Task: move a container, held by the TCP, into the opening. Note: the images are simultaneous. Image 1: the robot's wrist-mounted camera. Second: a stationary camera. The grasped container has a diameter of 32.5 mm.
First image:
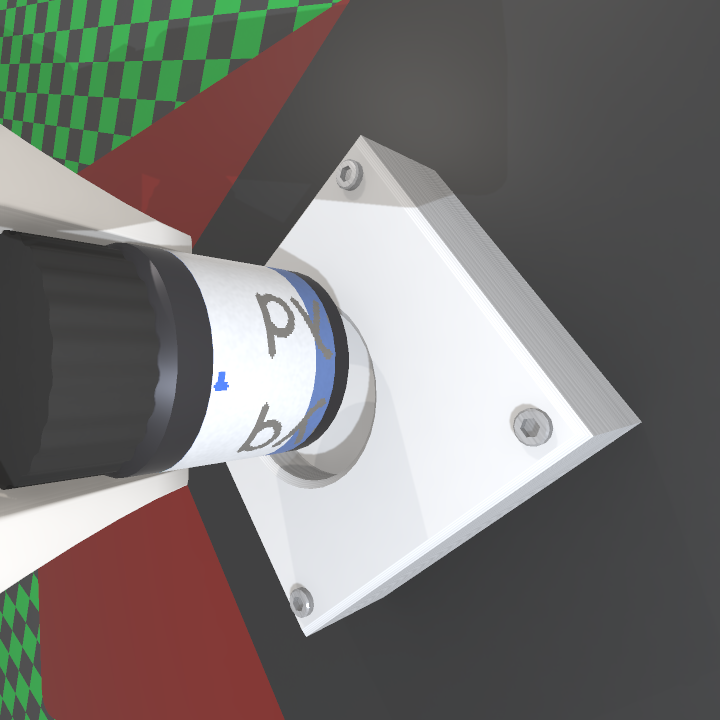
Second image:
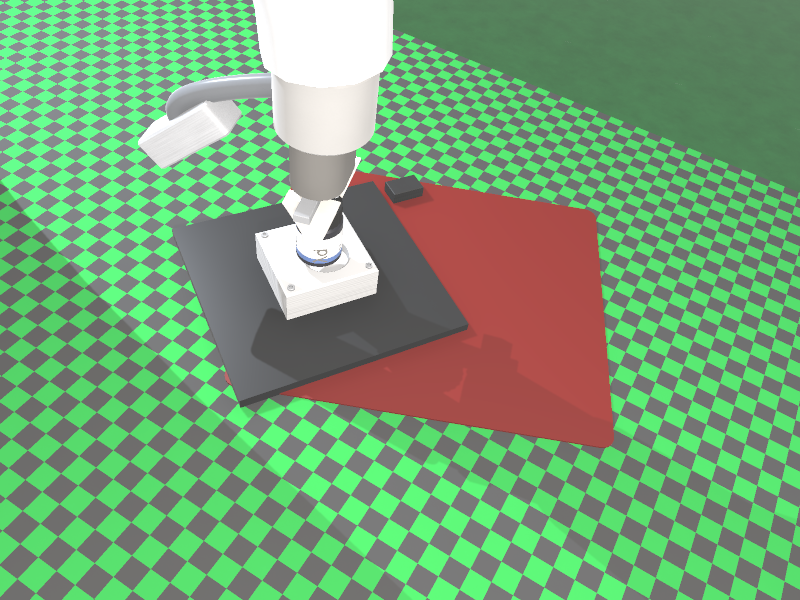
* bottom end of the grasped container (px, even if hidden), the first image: (289, 361)
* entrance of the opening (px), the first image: (300, 392)
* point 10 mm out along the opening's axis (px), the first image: (261, 394)
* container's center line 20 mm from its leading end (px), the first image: (195, 360)
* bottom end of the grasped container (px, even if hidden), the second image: (318, 252)
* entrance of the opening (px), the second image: (325, 253)
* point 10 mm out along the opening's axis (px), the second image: (325, 243)
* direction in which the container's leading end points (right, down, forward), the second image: [-0.10, 0.64, 0.76]
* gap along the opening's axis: 6.2 mm
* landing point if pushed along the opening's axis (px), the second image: (318, 258)
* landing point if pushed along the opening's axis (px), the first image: (312, 361)
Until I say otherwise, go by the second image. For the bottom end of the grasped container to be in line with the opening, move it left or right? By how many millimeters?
4.7 mm right
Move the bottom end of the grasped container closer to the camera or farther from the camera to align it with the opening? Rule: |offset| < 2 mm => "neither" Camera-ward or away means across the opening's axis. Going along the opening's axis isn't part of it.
farther
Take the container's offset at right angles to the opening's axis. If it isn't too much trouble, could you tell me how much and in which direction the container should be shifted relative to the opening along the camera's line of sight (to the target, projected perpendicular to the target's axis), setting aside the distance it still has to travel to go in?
4.9 mm away from the camera
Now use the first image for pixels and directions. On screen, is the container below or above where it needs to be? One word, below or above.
above
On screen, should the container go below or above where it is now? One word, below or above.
below
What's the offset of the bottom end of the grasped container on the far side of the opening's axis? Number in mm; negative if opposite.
-3.4
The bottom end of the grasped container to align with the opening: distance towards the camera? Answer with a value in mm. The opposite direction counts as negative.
-3.4
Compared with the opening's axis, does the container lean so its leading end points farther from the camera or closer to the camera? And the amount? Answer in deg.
0.0 degrees
